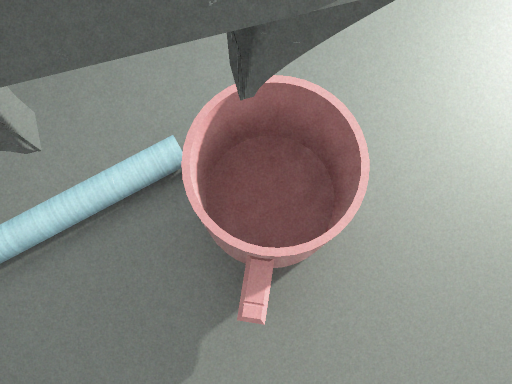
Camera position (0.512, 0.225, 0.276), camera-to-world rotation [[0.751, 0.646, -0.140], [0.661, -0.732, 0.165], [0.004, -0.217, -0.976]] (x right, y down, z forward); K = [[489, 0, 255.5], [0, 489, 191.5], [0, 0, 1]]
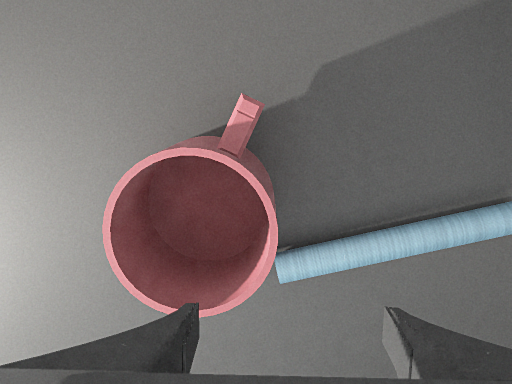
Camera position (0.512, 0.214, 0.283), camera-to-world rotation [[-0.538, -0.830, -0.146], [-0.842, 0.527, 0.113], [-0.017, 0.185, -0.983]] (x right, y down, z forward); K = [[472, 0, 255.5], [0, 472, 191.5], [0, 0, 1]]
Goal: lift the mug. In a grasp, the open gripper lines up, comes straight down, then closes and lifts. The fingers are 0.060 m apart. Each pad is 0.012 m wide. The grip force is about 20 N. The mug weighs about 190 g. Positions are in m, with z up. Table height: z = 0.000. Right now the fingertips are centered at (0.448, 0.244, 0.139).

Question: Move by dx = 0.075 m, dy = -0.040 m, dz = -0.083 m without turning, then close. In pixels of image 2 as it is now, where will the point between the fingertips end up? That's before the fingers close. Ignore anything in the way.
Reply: (269, 71)

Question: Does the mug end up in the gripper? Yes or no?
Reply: No

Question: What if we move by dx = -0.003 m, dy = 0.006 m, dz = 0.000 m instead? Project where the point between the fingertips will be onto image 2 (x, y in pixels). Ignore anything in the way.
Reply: (279, 338)

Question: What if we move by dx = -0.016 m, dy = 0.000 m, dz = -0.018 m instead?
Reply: (311, 334)

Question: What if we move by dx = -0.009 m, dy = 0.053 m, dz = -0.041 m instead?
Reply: (191, 355)
